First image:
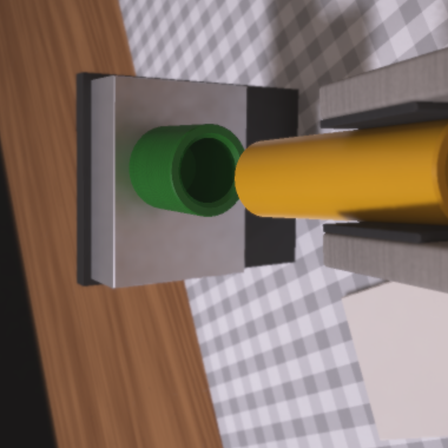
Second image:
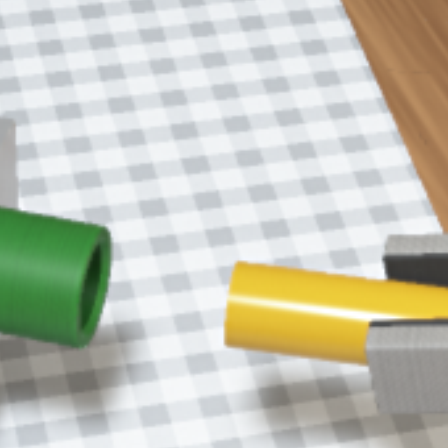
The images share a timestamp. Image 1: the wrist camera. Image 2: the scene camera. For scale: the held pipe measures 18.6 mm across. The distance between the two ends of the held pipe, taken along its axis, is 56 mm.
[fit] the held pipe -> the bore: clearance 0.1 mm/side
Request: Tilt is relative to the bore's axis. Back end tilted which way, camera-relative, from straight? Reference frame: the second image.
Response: Away from the camera.

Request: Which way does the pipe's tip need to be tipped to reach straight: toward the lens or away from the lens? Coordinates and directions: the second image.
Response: Away from the lens, by 2°.

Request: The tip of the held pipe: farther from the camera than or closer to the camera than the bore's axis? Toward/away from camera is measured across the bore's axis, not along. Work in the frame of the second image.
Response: Closer
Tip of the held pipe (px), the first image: (266, 178)
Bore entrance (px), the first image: (211, 170)
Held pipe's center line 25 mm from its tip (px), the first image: (338, 176)
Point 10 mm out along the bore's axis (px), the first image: (231, 171)
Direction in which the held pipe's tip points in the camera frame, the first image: [-0.54, 0.01, 0.84]
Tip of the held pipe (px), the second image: (232, 303)
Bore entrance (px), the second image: (94, 287)
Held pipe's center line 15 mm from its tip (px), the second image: (301, 313)
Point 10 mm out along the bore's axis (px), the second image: (139, 296)
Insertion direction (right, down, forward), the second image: [-0.98, -0.17, 0.14]
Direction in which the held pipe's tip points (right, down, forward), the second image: [-0.99, -0.12, 0.09]
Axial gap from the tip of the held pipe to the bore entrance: 30.5 mm
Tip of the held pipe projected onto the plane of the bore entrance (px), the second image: (93, 277)
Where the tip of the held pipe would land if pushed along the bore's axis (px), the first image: (200, 173)

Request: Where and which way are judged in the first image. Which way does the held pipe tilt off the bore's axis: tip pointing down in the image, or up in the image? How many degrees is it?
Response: 4° down

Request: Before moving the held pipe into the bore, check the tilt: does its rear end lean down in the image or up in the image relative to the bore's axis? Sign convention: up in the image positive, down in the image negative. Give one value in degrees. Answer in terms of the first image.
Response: +4

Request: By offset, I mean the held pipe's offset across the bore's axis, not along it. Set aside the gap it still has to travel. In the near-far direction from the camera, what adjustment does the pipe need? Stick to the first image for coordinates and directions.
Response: Move it farther from the camera.

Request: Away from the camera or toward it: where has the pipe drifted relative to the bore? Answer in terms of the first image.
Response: Toward it
